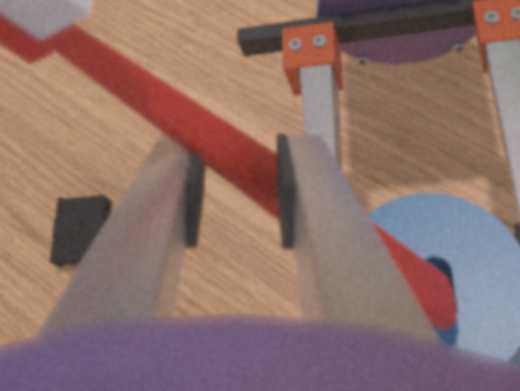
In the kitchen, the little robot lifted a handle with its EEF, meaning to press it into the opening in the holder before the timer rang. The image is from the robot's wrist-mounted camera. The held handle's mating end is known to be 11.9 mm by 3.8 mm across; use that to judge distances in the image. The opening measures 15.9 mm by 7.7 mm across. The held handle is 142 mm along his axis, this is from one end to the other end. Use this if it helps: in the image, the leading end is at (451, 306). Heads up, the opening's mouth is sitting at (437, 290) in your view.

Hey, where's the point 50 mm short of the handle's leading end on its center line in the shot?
(324, 218)
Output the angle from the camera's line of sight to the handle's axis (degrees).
31°
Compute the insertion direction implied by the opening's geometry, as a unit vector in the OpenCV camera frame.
[0.27, 0.59, 0.76]
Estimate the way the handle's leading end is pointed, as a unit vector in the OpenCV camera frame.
[0.61, 0.54, 0.58]
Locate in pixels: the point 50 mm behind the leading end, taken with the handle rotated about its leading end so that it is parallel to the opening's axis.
(430, 218)
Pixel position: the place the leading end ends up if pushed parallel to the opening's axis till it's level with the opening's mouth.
(452, 313)
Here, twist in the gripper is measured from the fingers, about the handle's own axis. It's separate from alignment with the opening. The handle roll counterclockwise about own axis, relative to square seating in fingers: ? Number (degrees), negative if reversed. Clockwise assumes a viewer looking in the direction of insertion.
-3
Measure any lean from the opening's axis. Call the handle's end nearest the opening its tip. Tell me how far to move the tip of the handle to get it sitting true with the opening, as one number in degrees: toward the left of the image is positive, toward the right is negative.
22°
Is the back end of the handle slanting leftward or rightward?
It slants leftward.
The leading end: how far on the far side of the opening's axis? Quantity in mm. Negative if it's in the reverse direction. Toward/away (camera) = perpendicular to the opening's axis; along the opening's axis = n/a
-5
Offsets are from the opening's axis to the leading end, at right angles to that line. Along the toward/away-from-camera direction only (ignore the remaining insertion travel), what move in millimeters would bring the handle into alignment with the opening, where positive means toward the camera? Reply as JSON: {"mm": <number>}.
{"mm": -5}
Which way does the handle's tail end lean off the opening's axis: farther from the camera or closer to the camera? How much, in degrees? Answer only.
Farther, 6°
